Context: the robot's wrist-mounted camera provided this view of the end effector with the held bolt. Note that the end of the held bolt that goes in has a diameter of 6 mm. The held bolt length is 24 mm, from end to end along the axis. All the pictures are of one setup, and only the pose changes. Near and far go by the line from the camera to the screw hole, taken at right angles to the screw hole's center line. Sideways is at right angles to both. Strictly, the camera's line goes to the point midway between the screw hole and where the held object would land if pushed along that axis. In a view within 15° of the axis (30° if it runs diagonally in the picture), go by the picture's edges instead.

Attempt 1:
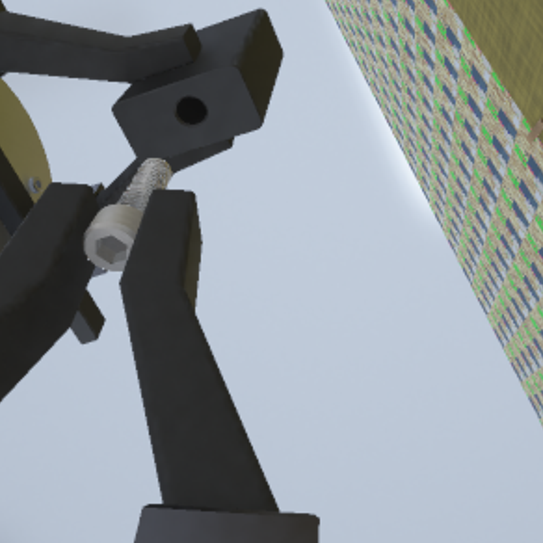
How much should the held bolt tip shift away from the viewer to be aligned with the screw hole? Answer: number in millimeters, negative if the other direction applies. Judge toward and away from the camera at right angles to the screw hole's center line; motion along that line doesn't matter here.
0
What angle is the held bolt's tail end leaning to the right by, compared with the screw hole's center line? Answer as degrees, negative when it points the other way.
0
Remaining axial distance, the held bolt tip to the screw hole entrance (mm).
27 mm

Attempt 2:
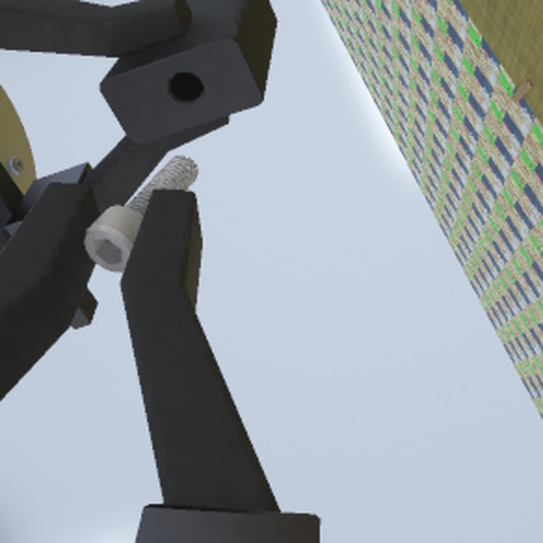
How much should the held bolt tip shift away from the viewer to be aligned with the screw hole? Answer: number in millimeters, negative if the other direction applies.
-4
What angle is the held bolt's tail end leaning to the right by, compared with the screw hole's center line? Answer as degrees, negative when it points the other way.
-16
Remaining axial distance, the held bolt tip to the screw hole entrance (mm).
21 mm

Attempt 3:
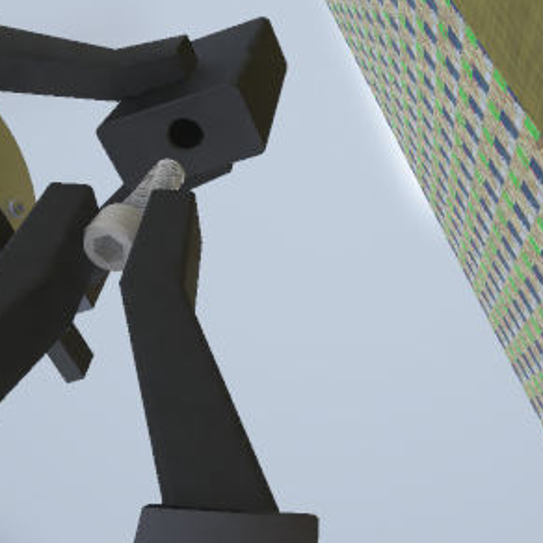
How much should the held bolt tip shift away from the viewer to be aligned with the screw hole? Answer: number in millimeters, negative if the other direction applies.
-2
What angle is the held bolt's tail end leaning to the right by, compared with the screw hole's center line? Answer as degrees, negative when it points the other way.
-6
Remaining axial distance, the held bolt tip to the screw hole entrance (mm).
11 mm

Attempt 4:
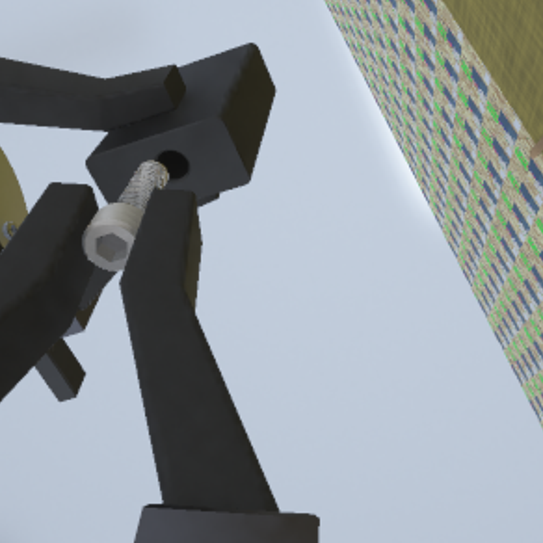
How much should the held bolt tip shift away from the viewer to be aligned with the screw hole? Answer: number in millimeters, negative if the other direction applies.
4
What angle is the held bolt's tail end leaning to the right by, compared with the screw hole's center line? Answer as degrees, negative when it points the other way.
0
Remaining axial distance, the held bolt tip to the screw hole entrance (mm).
12 mm

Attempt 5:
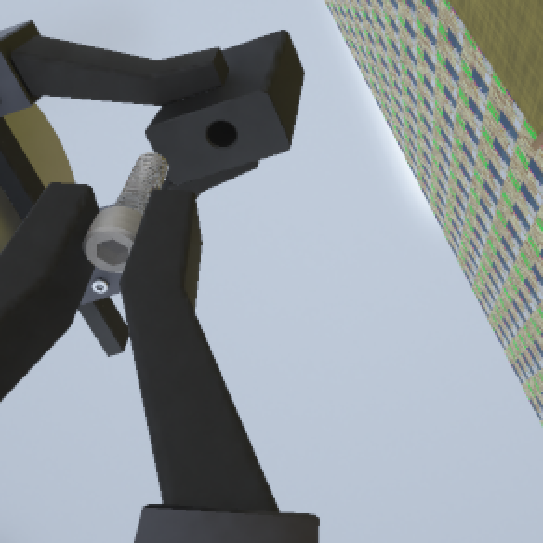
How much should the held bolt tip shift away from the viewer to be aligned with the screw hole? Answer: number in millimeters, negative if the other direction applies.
4
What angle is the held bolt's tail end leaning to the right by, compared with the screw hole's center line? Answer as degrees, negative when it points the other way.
4
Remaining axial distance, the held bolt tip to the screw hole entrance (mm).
30 mm

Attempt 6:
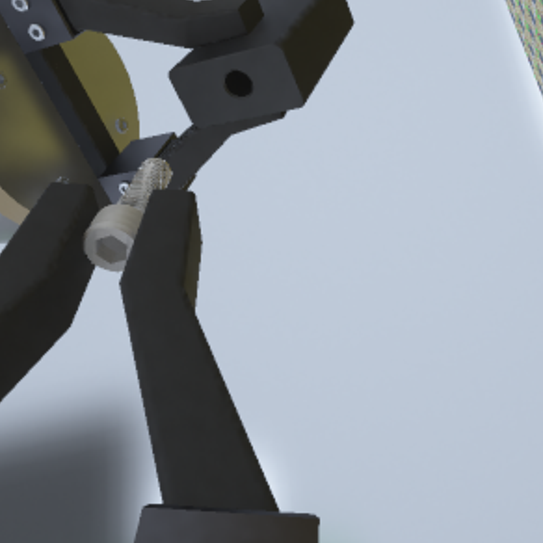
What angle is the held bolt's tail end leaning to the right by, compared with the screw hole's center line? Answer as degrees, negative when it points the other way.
6
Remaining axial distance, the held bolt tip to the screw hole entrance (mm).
35 mm

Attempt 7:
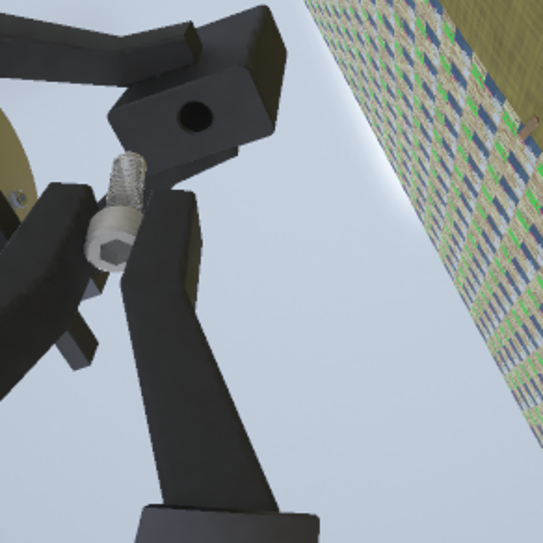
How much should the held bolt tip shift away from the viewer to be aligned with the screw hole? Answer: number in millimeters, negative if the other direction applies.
-7
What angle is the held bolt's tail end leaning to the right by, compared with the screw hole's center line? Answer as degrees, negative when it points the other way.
12
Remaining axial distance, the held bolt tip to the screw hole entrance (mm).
15 mm

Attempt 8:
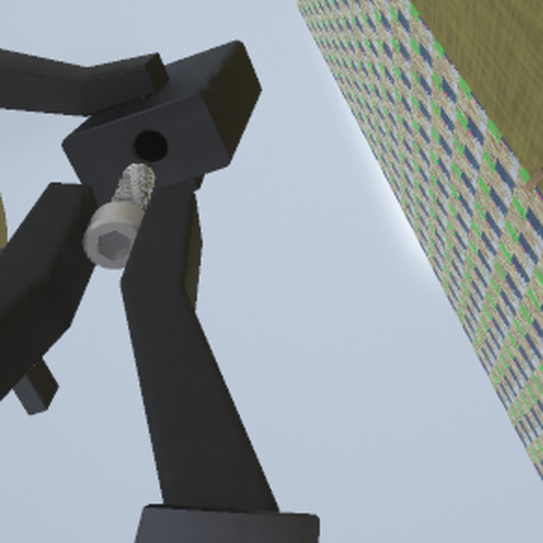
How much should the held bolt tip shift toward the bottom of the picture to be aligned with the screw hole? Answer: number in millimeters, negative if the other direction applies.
-2
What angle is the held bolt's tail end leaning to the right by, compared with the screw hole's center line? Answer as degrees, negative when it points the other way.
9
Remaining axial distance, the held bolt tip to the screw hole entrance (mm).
11 mm
